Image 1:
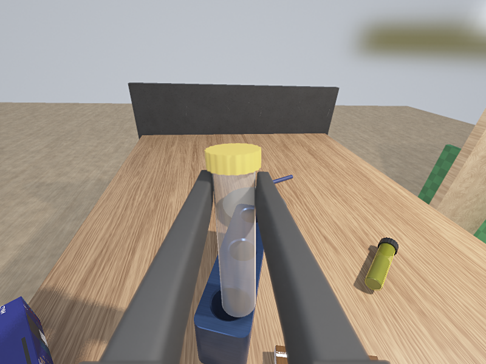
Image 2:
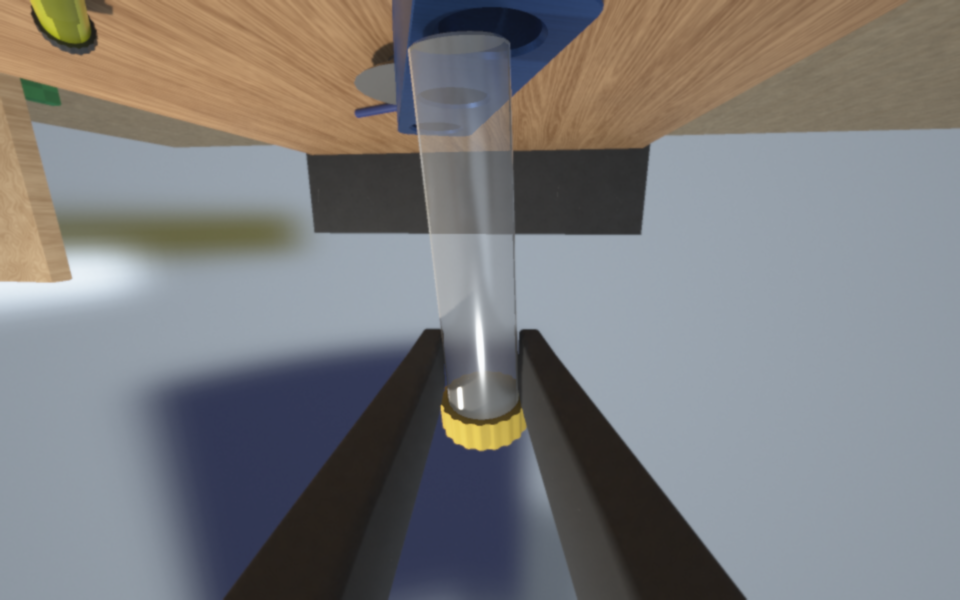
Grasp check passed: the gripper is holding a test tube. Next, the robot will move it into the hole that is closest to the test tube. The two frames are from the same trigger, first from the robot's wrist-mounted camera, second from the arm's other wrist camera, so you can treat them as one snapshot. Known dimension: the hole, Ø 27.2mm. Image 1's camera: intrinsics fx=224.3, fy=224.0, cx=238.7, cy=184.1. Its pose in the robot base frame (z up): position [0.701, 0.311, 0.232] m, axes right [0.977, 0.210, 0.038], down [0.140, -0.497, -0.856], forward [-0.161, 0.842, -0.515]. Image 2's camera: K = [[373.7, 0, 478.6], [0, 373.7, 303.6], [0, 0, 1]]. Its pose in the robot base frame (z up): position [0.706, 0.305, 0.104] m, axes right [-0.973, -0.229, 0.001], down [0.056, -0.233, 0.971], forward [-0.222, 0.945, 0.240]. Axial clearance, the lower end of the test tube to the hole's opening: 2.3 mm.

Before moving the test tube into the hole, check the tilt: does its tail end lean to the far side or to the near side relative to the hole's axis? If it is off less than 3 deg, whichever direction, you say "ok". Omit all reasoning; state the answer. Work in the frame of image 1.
far side
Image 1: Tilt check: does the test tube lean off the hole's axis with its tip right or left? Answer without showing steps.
right
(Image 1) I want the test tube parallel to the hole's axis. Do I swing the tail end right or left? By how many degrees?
4 deg right
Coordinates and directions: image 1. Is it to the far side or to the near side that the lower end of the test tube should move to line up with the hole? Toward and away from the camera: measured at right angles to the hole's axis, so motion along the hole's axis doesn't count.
far side
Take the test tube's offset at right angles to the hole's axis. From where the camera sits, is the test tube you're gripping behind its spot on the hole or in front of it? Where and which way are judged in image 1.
In front
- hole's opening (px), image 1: [228, 302]
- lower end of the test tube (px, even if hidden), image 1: [238, 302]
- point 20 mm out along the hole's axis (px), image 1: [228, 286]
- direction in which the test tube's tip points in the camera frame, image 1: [0.03, 0.93, 0.36]
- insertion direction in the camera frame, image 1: [-0.04, 0.86, 0.51]
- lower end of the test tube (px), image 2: [458, 43]
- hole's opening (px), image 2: [490, 37]
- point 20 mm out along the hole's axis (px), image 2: [489, 119]
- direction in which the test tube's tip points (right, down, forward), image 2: [-0.06, -0.91, -0.40]
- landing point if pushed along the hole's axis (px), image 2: [458, 33]
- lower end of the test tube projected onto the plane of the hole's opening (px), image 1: [238, 304]
